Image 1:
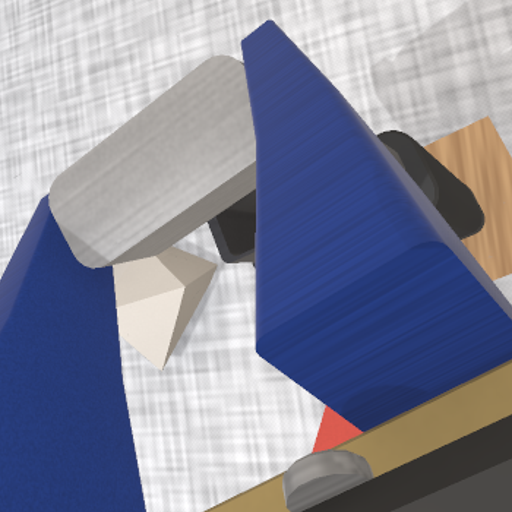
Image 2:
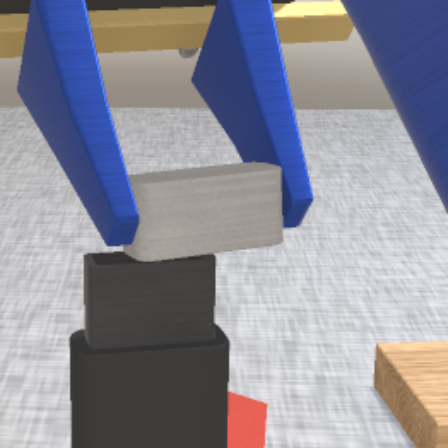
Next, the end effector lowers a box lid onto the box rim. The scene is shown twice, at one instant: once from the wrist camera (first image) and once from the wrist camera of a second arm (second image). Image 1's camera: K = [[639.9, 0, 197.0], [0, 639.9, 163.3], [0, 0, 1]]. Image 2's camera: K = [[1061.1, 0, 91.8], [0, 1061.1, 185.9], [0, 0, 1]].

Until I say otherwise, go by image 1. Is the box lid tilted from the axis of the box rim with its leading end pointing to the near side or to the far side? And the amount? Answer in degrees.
6 degrees to the far side
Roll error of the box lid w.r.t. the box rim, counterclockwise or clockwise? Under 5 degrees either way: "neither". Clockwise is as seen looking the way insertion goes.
Counterclockwise
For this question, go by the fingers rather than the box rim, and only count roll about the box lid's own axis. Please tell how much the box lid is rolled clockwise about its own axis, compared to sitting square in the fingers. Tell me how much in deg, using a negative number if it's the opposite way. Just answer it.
0
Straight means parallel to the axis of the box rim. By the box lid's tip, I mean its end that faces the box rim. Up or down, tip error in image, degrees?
Up 4°
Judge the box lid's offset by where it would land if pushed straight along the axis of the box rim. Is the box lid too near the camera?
No
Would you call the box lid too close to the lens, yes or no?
No
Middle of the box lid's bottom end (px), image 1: (203, 169)
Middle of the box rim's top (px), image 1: (293, 199)
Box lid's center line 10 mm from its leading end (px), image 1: (175, 167)
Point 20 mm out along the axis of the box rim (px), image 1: (239, 188)
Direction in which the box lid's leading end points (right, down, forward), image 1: [0.40, 0.04, 0.92]
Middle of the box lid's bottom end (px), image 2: (203, 247)
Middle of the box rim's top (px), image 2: (149, 256)
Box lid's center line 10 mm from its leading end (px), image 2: (201, 202)
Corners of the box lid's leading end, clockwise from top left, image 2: (118, 250), (260, 232), (289, 243), (140, 263)
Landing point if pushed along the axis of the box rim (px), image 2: (203, 267)
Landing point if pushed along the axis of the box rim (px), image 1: (216, 172)
